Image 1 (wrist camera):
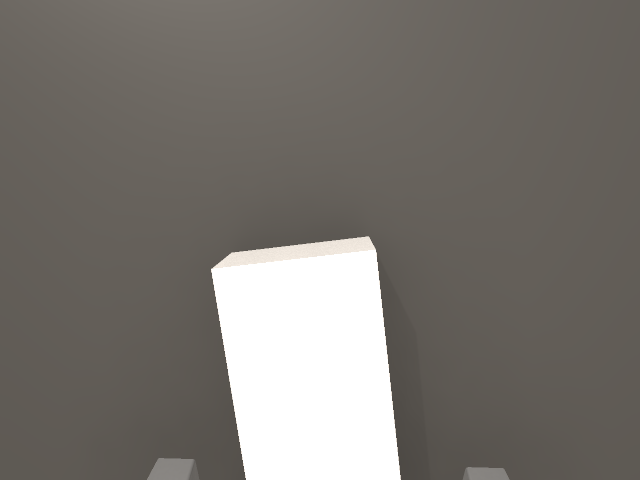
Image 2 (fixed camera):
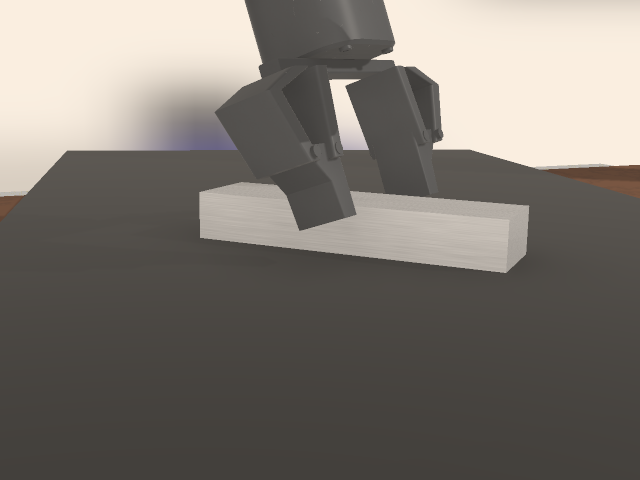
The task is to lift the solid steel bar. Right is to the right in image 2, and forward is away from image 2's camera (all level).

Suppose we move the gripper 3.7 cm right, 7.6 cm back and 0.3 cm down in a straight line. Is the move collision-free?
No
